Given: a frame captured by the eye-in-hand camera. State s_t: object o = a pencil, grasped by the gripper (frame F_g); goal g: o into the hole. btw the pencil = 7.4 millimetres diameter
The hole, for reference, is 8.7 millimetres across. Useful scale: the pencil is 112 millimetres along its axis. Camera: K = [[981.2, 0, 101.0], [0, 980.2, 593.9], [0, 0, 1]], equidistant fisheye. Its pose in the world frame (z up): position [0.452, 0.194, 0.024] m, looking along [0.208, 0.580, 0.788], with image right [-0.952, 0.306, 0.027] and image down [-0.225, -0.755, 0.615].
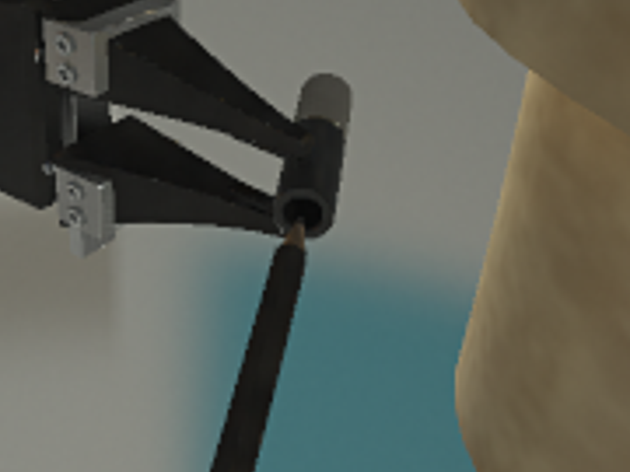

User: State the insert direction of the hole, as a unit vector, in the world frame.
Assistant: [0.05, 1.00, -0.05]
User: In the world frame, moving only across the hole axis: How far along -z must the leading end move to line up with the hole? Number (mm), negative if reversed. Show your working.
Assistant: Move right ≈ 0.3 mm, along [-1.00, 0.05, 0.08]
Move to the far side ≈ 3.8 mm, along [0.08, 0.04, 1.00]
z: 0.3 × 0.08 + 3.8 × 1.0 = 3.8 mm
So: -3.8
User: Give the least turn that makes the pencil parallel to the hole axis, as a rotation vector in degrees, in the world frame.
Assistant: [-1, 0, -1]
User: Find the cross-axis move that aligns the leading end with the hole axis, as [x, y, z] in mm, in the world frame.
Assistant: [0.0, 0.2, 3.8]
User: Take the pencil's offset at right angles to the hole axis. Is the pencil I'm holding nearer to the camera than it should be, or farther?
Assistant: It's nearer than it should be.
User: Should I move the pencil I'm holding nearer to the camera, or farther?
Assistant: I should move it farther.
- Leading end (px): (301, 217)
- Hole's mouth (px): (302, 214)
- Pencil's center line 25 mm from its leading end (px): (284, 282)
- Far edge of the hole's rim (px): (299, 230)
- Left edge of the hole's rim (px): (283, 210)
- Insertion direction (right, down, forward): [0.26, -0.79, 0.55]
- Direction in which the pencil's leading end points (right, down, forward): [0.28, -0.78, 0.55]
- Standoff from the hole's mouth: 7.4 mm
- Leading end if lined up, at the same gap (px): (299, 232)
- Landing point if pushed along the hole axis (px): (304, 200)
